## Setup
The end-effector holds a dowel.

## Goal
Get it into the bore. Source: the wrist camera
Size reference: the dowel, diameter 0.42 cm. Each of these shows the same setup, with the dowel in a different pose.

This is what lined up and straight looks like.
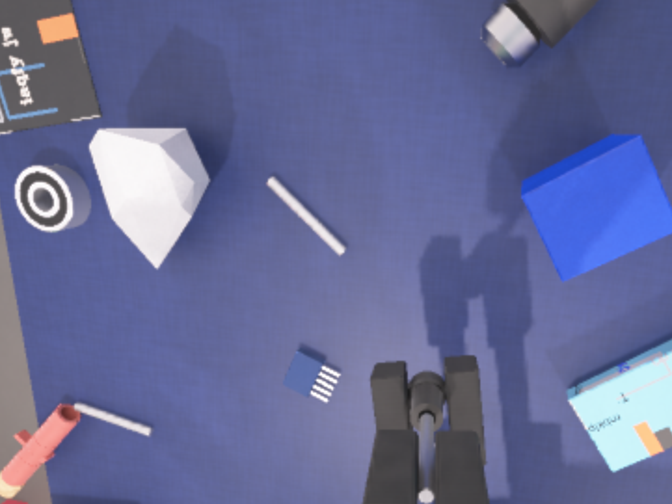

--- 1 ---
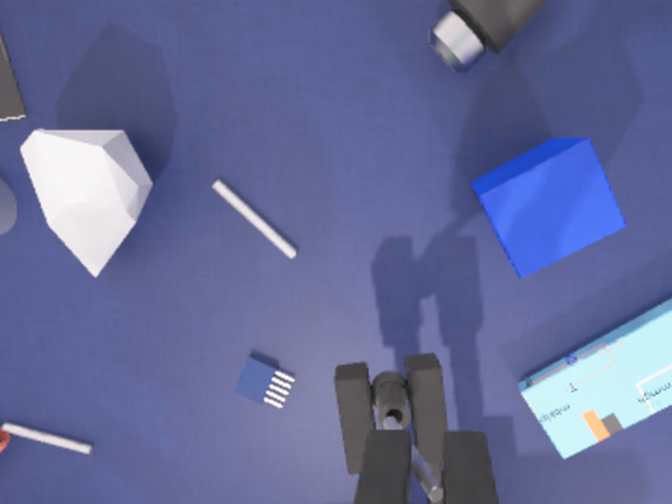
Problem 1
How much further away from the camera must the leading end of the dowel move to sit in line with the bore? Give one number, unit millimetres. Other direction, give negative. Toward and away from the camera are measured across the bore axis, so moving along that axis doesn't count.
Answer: 0.6

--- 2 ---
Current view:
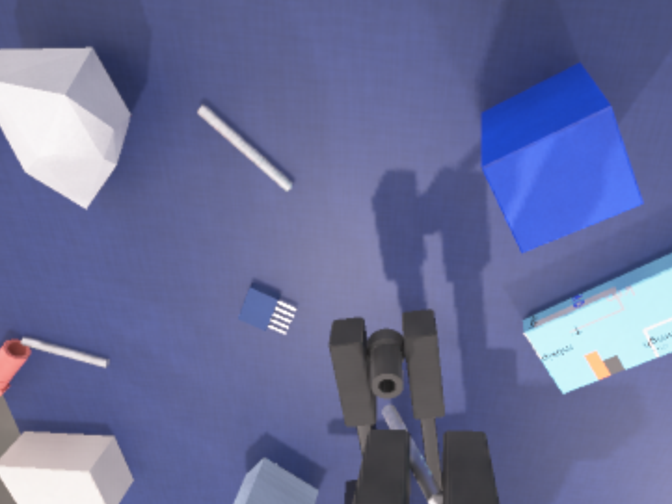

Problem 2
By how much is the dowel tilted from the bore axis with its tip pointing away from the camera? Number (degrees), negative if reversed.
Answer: 7.2

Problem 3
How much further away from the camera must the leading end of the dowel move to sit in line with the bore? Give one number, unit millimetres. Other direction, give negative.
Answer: -1.6

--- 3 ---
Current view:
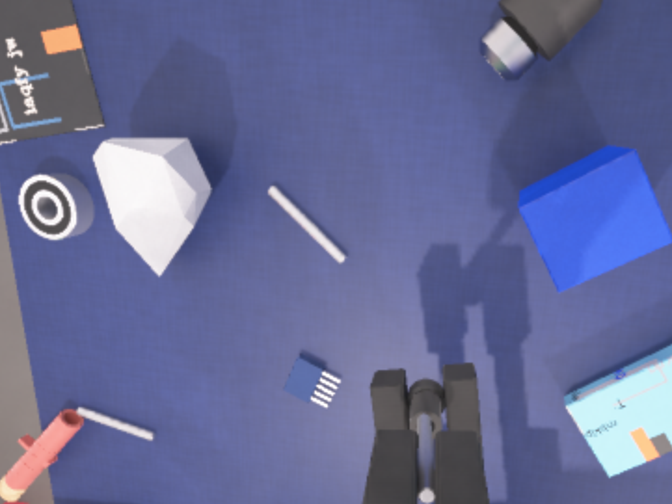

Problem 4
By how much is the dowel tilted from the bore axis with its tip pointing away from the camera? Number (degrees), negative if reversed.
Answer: 0.2

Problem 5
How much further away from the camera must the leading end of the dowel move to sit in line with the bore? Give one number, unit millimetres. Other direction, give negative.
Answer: 3.6

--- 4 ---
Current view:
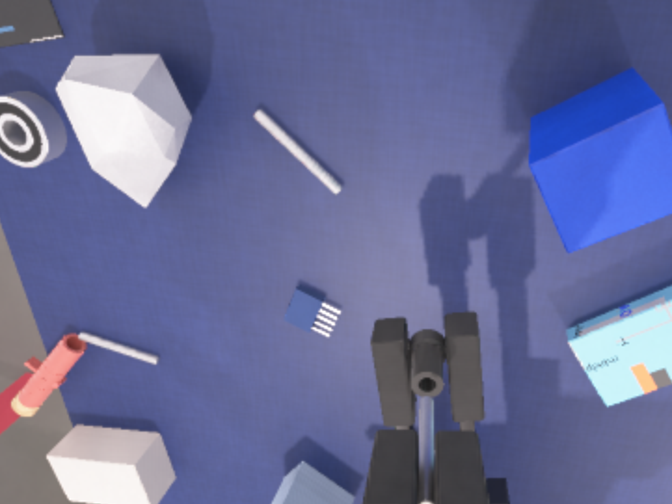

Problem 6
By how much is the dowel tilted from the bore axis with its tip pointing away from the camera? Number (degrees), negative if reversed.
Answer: -0.1

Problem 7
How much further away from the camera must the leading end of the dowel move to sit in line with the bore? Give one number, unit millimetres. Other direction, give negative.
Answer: -0.1
